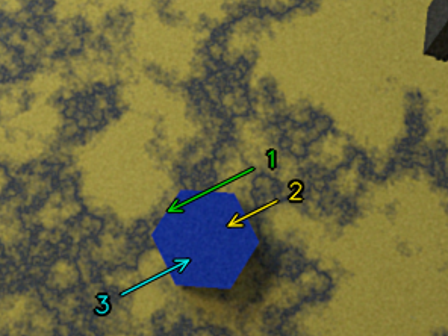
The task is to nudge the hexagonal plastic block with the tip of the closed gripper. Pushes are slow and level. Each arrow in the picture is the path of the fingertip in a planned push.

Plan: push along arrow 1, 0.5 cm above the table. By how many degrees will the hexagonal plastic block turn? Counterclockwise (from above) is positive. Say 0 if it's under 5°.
48
